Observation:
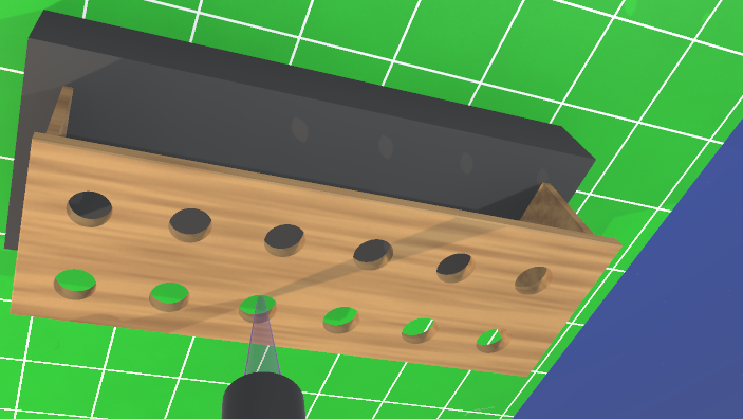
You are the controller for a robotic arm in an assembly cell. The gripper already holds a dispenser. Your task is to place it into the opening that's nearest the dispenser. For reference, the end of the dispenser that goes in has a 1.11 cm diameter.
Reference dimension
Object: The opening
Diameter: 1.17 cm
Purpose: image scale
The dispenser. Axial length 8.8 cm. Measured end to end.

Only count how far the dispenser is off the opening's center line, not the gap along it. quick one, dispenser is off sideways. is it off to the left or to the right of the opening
to the right
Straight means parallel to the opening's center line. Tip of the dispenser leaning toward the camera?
No
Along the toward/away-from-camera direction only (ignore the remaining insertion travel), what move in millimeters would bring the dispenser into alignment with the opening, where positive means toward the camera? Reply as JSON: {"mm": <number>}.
{"mm": -4}
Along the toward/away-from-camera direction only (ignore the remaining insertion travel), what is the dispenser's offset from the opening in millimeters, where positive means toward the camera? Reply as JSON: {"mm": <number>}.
{"mm": 4}
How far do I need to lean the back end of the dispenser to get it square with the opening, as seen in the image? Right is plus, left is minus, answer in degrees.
5°
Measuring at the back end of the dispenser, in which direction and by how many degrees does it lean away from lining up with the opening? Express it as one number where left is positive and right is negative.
+5°
